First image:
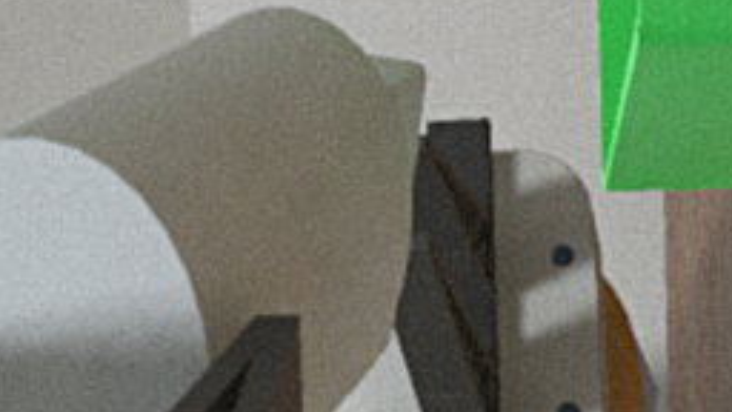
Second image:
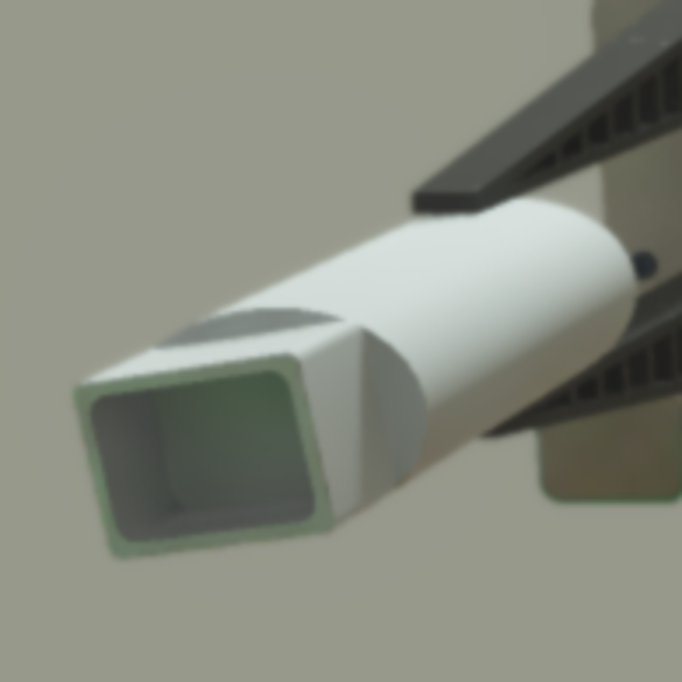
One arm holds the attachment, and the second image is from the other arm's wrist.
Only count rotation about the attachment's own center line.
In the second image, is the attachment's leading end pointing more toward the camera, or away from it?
toward
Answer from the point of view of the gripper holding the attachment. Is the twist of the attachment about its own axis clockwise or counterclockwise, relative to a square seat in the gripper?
clockwise
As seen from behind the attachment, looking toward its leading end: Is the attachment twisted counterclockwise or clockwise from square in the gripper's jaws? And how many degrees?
8.8° clockwise
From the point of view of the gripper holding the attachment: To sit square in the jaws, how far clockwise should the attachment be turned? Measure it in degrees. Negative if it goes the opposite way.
-8.8
